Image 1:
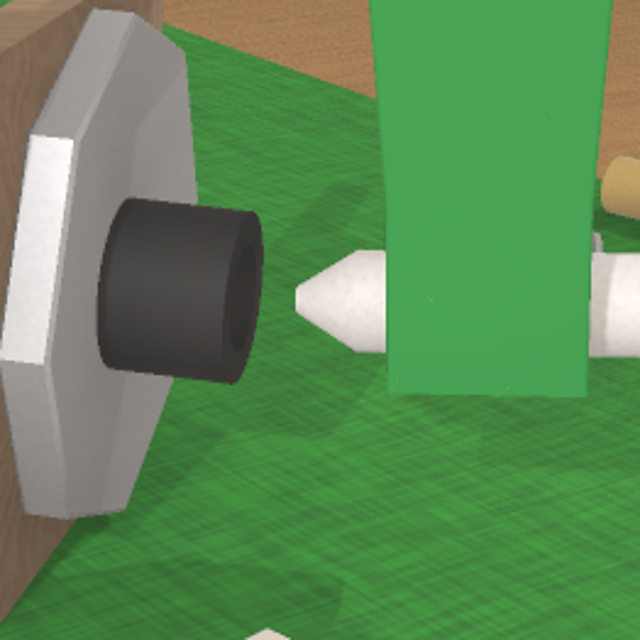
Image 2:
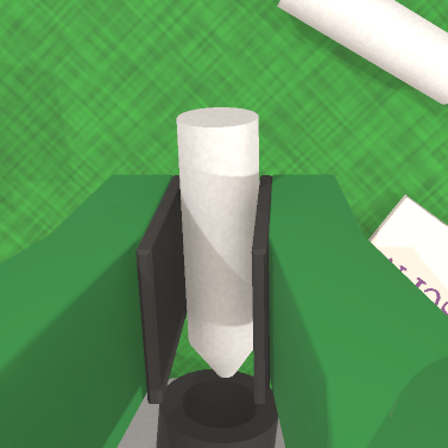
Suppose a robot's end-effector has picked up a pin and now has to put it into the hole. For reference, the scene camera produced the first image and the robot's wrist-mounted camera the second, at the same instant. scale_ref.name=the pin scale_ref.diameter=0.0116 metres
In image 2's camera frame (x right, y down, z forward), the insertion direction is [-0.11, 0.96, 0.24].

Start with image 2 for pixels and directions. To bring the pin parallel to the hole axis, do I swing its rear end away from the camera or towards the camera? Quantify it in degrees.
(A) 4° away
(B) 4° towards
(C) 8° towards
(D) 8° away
A

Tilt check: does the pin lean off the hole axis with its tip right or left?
Right

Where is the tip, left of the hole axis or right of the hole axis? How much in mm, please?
Right, 0.5 mm

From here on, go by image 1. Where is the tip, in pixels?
[296, 299]

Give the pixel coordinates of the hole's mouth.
[243, 297]

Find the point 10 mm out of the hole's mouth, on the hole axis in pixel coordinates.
[329, 308]

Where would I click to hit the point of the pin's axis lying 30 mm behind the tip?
[562, 304]

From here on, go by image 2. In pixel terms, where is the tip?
[226, 372]

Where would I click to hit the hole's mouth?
[220, 402]

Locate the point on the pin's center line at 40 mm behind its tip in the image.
[218, 134]

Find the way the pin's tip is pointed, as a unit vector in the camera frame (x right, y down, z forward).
[0.00, 0.95, 0.31]

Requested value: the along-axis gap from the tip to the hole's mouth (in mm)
6.3 mm

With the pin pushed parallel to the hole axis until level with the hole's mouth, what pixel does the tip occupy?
[222, 406]

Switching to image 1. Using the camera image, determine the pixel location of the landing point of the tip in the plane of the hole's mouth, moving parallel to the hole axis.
[242, 293]

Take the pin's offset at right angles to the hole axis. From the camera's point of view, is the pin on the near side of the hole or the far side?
The near side.

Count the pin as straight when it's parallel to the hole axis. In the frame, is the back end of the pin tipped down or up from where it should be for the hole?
up

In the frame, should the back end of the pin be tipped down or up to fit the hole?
down
